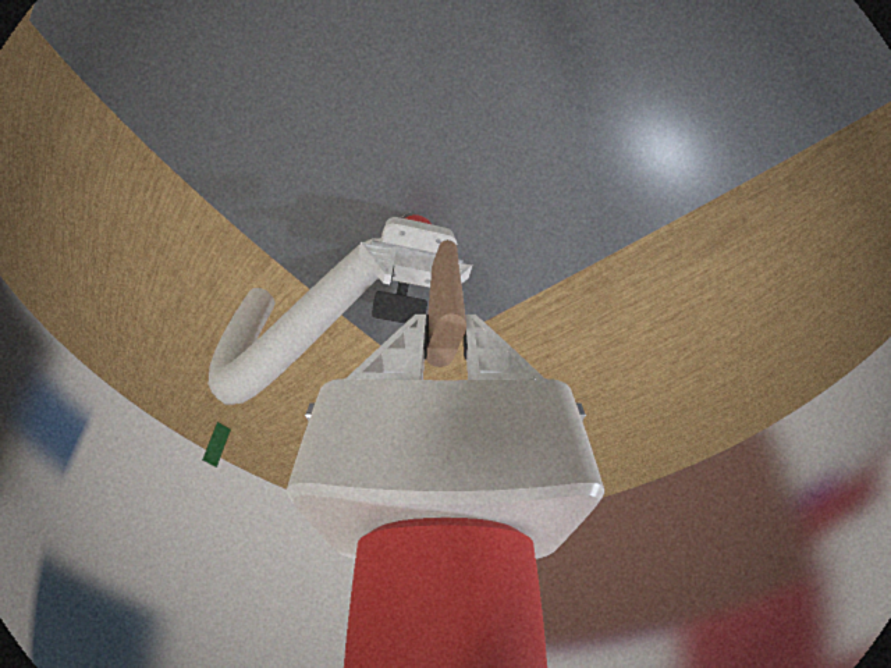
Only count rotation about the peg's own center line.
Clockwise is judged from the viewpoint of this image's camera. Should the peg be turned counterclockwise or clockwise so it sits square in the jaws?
counterclockwise
